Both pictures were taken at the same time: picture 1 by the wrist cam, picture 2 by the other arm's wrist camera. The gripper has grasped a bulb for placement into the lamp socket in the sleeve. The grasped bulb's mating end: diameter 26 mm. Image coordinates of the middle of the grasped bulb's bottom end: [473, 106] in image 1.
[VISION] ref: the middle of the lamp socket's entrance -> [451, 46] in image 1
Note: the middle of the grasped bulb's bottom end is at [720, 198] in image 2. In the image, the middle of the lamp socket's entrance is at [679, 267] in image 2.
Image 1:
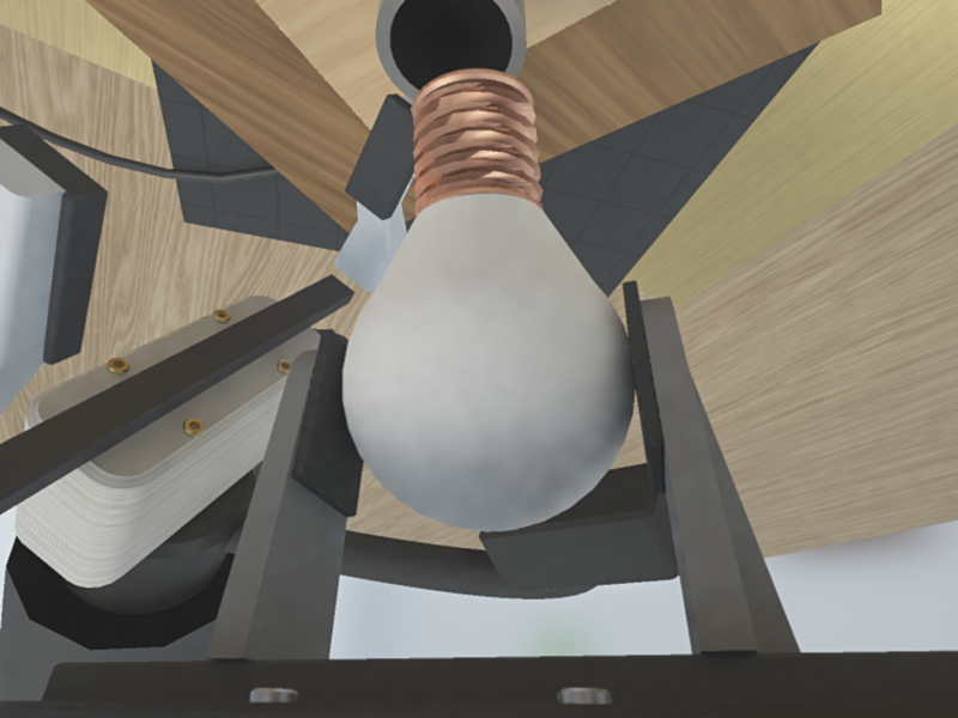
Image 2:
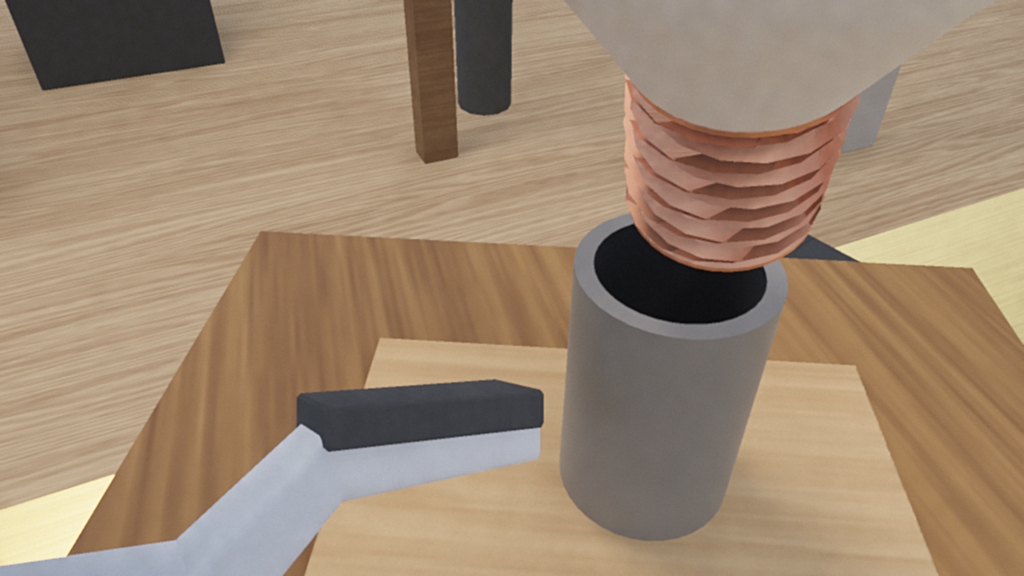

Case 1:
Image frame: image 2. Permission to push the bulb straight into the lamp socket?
Not yet. Swing the bulb's back end 2° right and 19° away from the camera, pivoting on its leading end. Move the bulb 3.8 mm left and 4.3 mm away from the camera. Then guide it straight in.
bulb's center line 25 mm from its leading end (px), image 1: [479, 219]
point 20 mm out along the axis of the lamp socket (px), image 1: [448, 106]
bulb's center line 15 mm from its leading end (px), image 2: [732, 118]
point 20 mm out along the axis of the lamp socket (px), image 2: [700, 152]
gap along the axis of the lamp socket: 15.9 mm
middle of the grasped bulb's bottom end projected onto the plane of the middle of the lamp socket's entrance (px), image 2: [700, 288]
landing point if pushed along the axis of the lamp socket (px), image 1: [474, 59]

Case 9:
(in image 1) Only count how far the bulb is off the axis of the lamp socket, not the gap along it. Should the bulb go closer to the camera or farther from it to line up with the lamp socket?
Closer

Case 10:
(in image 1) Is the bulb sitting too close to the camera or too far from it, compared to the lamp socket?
Too far
